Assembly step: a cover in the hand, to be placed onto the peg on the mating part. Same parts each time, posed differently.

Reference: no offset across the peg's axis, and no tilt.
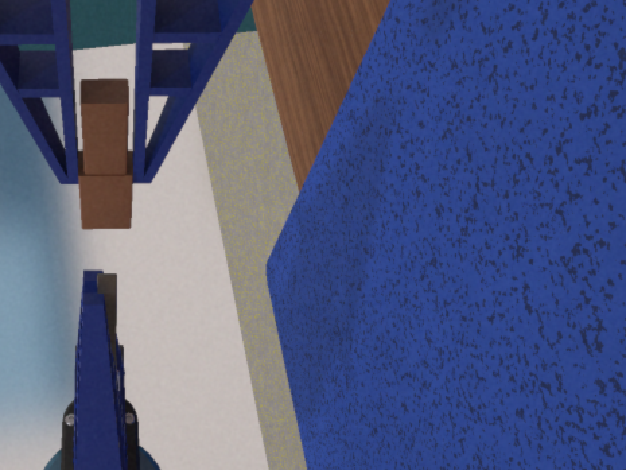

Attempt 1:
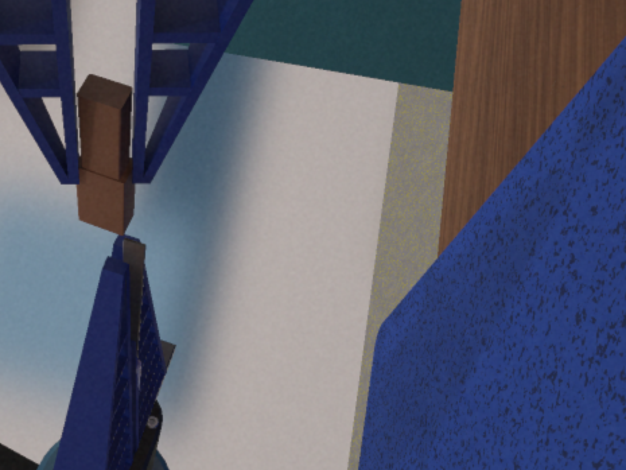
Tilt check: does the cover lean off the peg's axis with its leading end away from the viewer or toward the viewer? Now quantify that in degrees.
0°

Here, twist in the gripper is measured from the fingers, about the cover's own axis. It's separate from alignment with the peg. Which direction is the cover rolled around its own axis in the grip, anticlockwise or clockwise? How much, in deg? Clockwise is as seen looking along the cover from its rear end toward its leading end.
clockwise, 24°

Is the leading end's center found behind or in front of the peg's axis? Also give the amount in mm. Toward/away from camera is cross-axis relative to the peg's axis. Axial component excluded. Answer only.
behind, 6.4 mm

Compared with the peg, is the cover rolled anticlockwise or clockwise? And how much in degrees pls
clockwise, 2°

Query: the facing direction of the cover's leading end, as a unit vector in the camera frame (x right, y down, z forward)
[-0.01, 0.52, 0.85]
